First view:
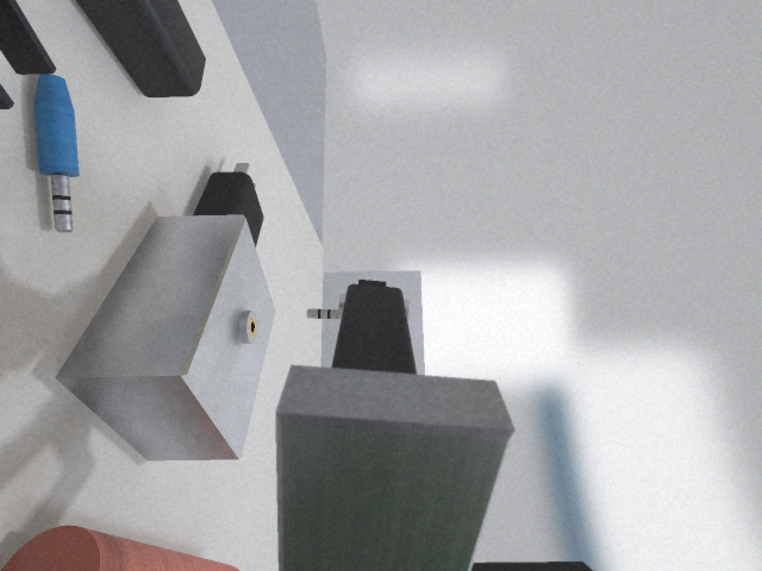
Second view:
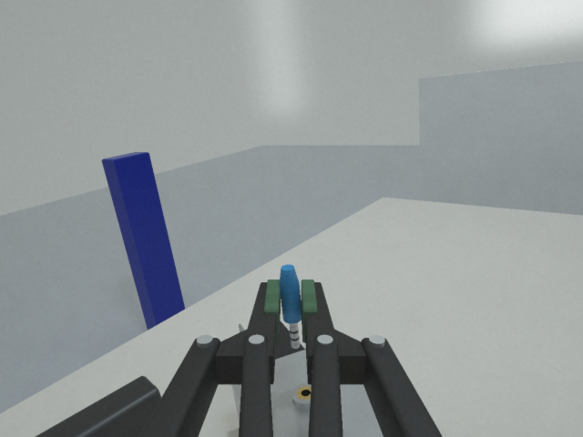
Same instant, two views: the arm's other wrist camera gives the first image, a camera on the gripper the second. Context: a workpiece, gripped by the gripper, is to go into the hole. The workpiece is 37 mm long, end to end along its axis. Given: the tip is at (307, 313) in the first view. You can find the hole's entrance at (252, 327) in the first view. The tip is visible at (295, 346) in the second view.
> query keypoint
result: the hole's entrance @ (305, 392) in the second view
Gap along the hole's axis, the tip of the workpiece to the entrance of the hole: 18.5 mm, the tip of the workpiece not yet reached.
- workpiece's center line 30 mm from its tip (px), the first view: (389, 316)
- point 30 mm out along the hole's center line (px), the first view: (337, 325)
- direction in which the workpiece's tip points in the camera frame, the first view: [-1.00, -0.03, 0.04]
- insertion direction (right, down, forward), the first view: [-1.00, 0.02, 0.01]
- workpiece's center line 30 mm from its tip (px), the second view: (289, 282)
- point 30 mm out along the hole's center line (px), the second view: (297, 330)
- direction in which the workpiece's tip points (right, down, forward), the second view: [0.09, 0.92, 0.37]
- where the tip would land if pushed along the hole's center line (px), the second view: (300, 383)
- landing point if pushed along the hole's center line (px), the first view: (256, 314)
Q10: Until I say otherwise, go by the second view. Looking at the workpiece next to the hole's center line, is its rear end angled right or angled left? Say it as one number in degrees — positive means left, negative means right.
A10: -1
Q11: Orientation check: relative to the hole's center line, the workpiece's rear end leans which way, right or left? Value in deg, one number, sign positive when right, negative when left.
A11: 1
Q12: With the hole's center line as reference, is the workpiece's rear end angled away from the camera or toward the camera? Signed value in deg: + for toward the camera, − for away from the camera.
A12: 3
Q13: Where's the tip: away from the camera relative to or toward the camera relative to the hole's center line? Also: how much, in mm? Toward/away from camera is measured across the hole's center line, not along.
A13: away, 5.8 mm
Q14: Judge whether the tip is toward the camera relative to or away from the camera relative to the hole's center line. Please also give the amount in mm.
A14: away, 5.8 mm
